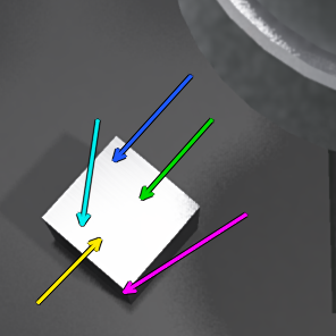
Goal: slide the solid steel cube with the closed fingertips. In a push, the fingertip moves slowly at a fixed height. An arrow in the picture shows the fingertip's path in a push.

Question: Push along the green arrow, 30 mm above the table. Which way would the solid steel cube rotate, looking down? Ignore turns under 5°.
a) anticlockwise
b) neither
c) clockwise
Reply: b
